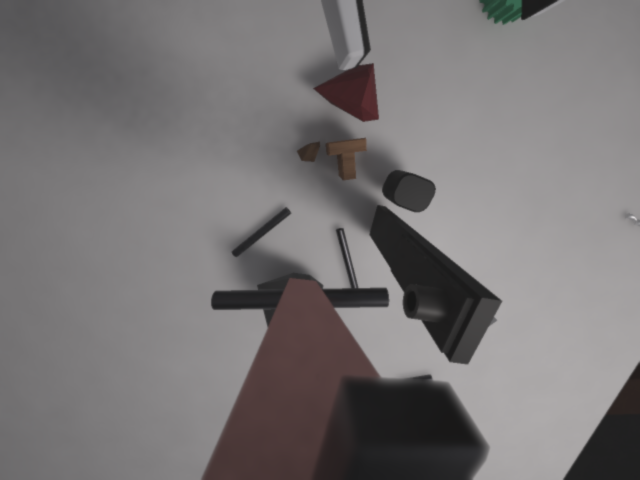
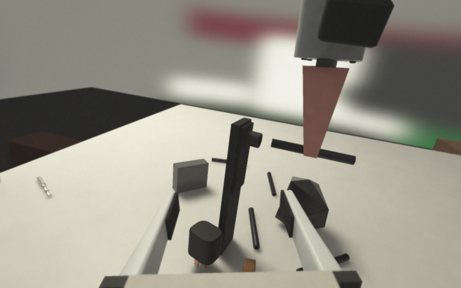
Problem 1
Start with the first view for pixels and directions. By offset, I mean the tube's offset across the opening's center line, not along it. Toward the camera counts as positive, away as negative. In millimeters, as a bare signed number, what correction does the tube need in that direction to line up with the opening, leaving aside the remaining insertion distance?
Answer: -2.0

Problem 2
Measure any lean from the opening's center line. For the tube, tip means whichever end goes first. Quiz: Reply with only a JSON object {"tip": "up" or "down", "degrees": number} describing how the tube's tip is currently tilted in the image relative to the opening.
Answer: {"tip": "up", "degrees": 9}

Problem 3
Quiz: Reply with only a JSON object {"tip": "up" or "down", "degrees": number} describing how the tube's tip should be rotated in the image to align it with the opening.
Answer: {"tip": "down", "degrees": 9}

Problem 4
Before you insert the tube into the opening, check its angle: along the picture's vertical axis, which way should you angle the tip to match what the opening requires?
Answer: Down

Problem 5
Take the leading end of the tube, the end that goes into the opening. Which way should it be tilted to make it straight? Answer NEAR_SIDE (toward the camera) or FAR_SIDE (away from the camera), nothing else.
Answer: FAR_SIDE
